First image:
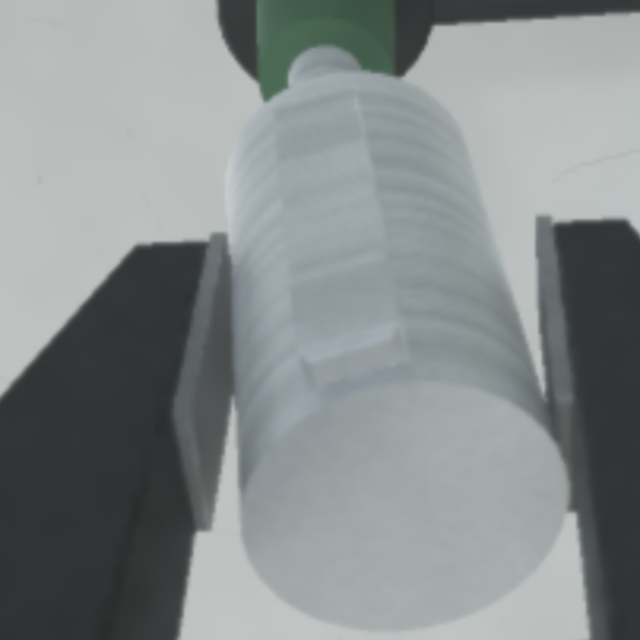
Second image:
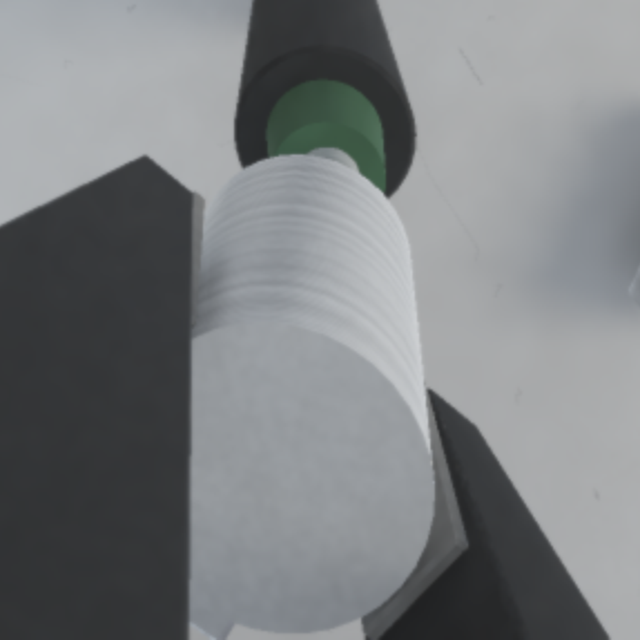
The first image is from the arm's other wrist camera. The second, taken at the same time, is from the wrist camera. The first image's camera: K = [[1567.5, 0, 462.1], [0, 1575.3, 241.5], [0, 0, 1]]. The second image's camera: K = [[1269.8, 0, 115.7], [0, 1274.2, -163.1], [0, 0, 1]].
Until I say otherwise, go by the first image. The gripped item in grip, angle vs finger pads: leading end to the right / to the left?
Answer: Left
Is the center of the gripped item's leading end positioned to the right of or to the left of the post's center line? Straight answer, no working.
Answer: Right
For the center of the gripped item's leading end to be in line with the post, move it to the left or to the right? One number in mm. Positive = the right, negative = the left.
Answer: -2
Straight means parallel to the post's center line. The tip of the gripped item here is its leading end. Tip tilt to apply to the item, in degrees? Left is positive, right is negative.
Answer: -4°
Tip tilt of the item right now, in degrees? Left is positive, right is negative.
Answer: +4°
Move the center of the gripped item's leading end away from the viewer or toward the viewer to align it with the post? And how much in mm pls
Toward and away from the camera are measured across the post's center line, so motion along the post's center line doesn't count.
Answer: 2 mm away
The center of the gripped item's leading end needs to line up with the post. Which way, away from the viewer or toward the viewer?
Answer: Away
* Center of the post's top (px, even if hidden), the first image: [326, 132]
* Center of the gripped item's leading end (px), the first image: [350, 180]
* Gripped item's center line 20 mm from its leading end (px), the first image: [378, 350]
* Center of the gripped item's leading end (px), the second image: [302, 259]
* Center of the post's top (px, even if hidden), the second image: [330, 211]
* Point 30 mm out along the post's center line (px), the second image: [343, 378]
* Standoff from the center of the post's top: 10 mm
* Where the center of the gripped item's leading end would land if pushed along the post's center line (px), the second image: [301, 212]
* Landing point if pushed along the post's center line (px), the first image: [348, 110]
